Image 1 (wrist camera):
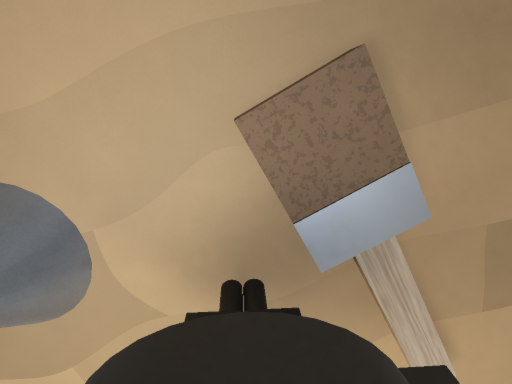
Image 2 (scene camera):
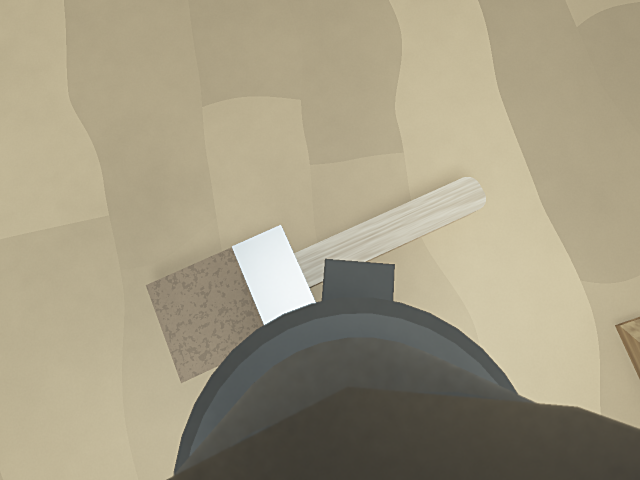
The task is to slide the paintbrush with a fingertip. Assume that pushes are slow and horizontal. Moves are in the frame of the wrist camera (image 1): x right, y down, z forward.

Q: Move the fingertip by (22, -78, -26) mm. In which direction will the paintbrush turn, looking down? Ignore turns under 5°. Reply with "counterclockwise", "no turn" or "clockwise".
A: clockwise
